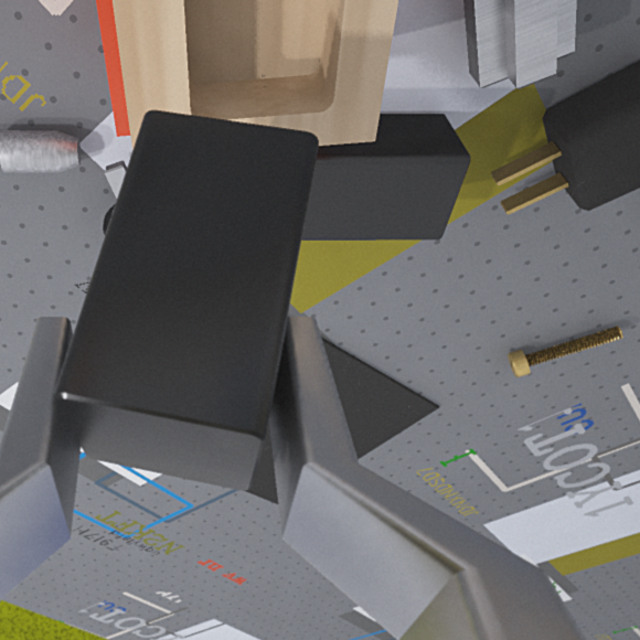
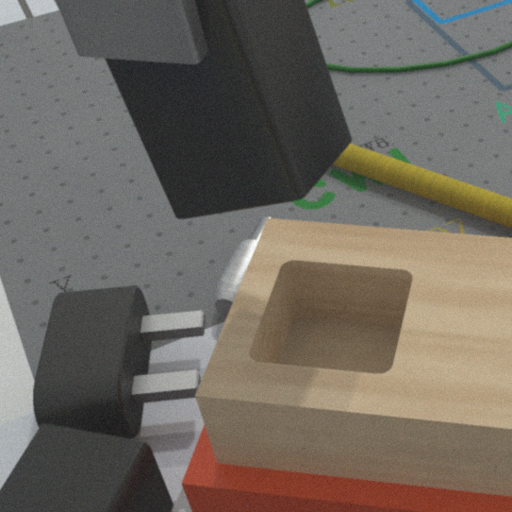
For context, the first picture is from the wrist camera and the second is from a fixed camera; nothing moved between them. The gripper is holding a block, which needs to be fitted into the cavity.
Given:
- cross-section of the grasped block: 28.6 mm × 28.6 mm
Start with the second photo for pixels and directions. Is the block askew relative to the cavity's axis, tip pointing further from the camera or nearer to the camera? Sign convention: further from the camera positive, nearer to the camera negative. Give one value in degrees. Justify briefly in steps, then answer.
If it were straight, the block would be seen about 52° from end-on
It's seen about 73° from end-on
Its back end leans 73 - 52 = 21° further from the camera, so its tip points nearer to the camera
=> -21
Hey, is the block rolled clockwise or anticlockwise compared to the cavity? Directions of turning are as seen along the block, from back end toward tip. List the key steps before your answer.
Across its tip, its midline runs from x=208, y=189 to x=329, y=168
Matched to the cavity, that would run from x=206, y=191 to x=331, y=165
So it's rolled about 4° clockwise
=> Clockwise
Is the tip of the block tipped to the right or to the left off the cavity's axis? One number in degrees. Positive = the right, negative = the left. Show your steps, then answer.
Tip at x=267, y=178
30 mm back along its center line: x=209, y=31
If it were straight, that would be at x=242, y=45
The difference has a component of 31.8 px to the left
At about 5.67 px/mm, that's 31.8 / 5.67 = 5.6 mm
Its back end leans asin(5.6 / 30) = 11° that way, so its tip points to the right
=> 11
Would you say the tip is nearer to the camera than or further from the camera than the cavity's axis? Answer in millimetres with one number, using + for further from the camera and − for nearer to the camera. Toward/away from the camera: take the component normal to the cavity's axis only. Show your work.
The second photo: tip at x=267, y=178, cavity at x=333, y=313
The first photo: tip at x=227, y=181, cavity at x=263, y=41
Let g be the gap along the axis, d the offset away from the second photo's camera, and s the offset to the right in the second photo
s ≈ -8.7 mm
In the second photo it looks 28.2 mm out along the axis: 0.69 g + 0.73 d + 0.02 s = 28.2
In the first photo it looks -12.1 mm across the axis (right is positive): -1.0 d - 0.07 s = -12.1
Solving: g = 27.7 mm, d = 12.7 mm
=> 12.7
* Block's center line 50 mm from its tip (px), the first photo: x=163, y=441
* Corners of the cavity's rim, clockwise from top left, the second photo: x=283, y=259, x=414, y=270, x=390, y=375, x=245, y=360
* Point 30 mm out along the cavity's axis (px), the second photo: x=318, y=204
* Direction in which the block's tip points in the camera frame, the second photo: [0.27, 0.86, 0.44]
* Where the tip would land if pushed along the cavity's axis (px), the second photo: x=286, y=278
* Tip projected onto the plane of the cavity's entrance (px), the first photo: x=218, y=109
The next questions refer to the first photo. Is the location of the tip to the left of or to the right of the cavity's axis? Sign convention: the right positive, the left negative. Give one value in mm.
-11.0
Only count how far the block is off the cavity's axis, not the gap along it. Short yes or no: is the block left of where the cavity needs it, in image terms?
Yes
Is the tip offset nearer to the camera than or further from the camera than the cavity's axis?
Further
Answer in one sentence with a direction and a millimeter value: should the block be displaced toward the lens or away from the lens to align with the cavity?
It should be displaced 10.8 mm toward the lens.
